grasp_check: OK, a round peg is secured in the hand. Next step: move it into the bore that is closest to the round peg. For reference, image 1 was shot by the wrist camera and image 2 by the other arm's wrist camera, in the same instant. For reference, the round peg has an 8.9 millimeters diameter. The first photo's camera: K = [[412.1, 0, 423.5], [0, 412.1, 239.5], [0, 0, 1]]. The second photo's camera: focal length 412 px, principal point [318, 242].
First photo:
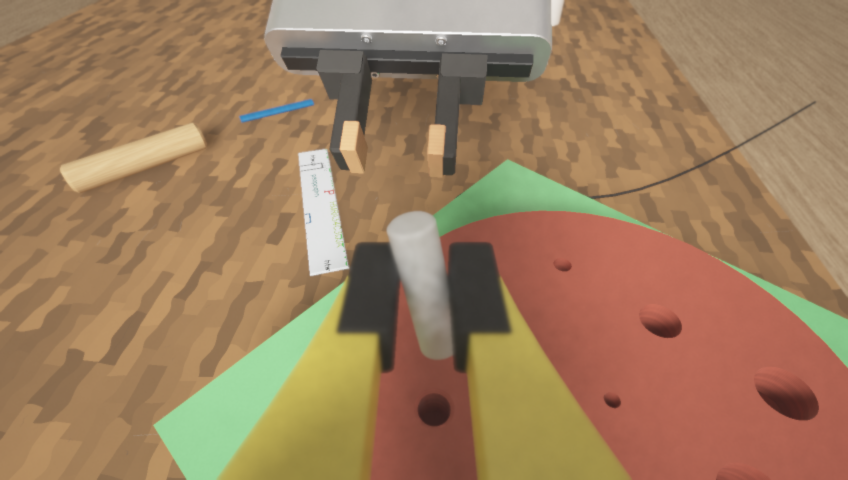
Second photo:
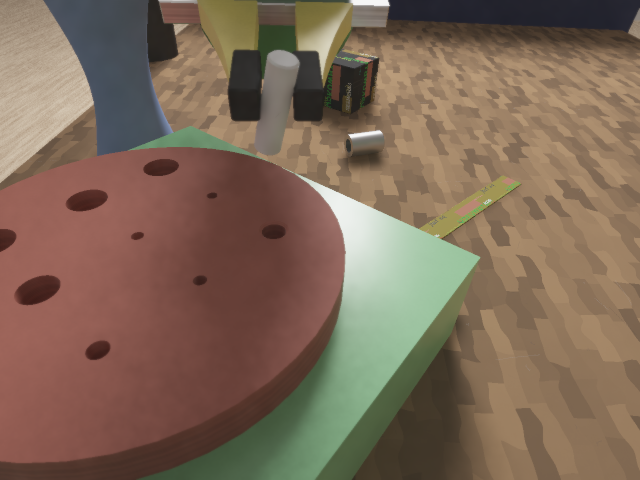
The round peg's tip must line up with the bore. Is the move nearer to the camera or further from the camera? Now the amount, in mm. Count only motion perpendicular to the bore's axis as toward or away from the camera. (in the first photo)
further, 0.2 mm
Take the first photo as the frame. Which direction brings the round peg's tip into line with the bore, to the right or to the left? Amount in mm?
left, 0.8 mm
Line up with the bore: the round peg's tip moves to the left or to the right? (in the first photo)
left
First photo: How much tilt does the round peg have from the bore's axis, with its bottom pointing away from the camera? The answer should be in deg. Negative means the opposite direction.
-12
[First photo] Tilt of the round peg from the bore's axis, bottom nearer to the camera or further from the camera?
nearer
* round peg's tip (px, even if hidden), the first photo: [440, 345]
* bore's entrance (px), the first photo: [434, 407]
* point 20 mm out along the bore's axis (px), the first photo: [435, 374]
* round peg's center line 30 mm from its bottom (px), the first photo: [412, 230]
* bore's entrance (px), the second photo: [273, 229]
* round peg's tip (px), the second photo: [267, 147]
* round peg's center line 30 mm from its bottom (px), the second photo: [282, 63]
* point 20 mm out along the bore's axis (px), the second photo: [271, 185]
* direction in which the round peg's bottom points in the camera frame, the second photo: [-0.24, 0.59, 0.77]
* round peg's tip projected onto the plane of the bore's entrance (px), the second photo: [271, 229]
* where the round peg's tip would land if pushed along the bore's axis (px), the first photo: [437, 408]
